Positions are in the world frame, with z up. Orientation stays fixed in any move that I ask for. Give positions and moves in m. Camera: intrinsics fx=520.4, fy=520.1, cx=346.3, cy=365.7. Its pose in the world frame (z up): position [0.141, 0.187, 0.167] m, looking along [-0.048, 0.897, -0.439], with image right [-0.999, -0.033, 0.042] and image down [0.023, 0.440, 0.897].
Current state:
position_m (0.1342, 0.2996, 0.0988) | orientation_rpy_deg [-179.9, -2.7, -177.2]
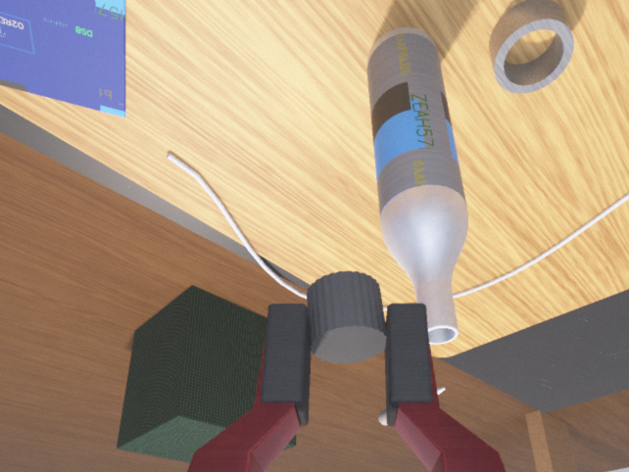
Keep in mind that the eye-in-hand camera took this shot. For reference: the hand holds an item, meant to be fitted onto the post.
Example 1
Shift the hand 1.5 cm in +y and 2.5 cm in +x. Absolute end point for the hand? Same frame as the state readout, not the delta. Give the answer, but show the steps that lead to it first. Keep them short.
Now at (0.1342, 0.2996, 0.0988)
Move by (0.0250, 0.0150, 0.0000)
x: 0.1342 + 0.0250 = 0.1592
y: 0.2996 + 0.0150 = 0.3146
z: 0.0988 + 0.0000 = 0.0988
So: (0.1592, 0.3146, 0.0988)
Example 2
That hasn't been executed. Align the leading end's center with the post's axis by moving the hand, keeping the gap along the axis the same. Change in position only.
(-0.0306, 0.0252, 0.0000)
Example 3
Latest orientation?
[-179.9, -2.7, -177.2]
